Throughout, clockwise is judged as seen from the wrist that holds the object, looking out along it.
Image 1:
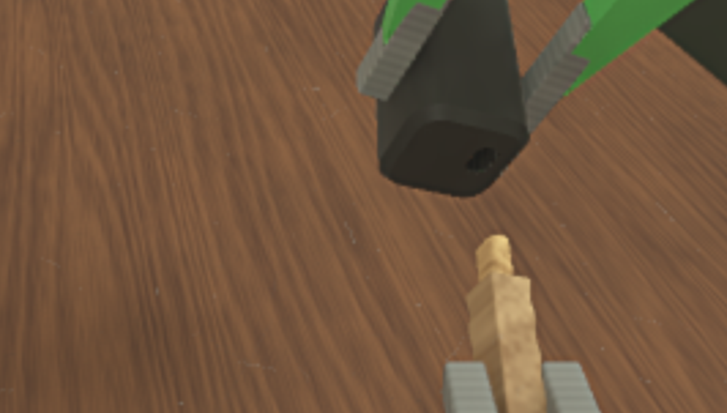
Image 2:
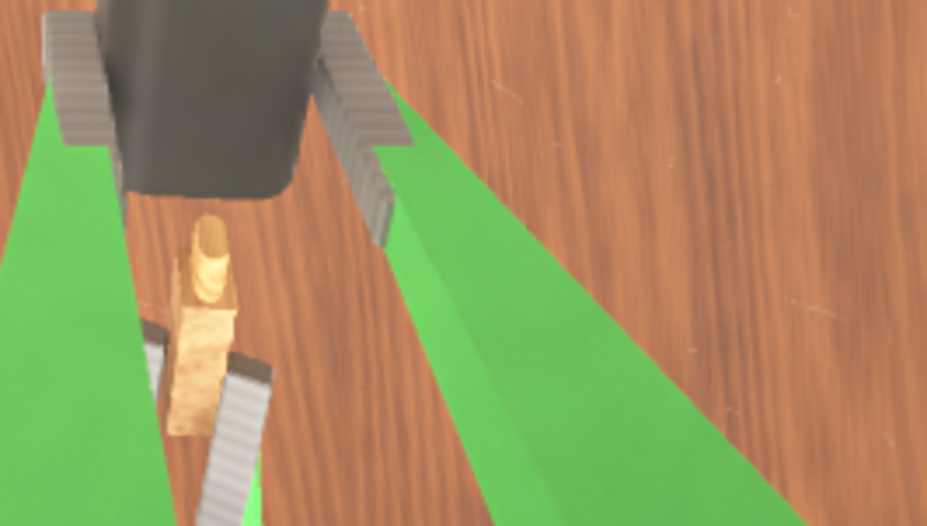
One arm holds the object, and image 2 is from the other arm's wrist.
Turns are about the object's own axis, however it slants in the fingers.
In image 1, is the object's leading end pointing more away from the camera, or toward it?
Away
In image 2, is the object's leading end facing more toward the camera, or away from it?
Toward
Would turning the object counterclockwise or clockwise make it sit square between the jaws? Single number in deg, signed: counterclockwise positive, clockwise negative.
+19
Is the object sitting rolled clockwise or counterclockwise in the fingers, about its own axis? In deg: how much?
Clockwise, 19°
